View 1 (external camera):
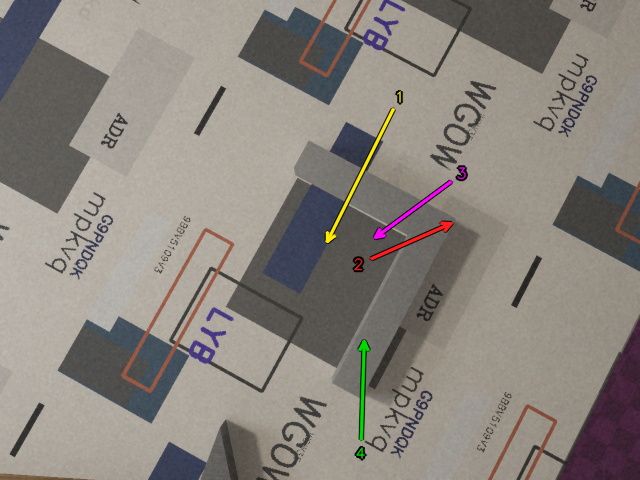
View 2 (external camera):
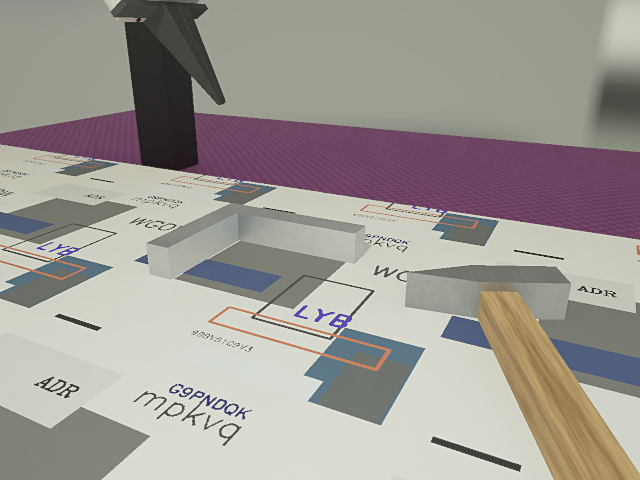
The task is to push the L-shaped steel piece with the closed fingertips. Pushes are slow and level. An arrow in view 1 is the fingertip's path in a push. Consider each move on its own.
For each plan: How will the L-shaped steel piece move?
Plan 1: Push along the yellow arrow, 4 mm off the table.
It slides, and turns counterclockwise by about 25° (seen from above).
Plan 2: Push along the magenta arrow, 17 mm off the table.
It slides, and turns counterclockwise by about 10° (seen from above).
